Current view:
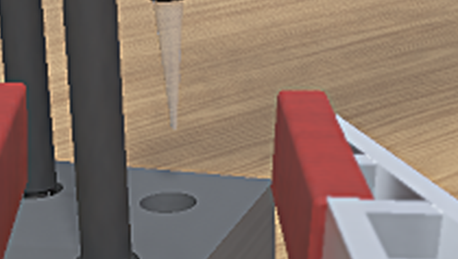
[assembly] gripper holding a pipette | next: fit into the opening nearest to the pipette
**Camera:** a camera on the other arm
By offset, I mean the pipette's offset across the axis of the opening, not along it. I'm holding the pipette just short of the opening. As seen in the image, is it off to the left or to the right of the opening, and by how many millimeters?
To the right, 2.0 mm
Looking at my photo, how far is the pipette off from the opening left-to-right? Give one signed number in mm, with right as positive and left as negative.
+2.0 mm
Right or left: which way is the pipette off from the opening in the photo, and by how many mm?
Right, 2.0 mm
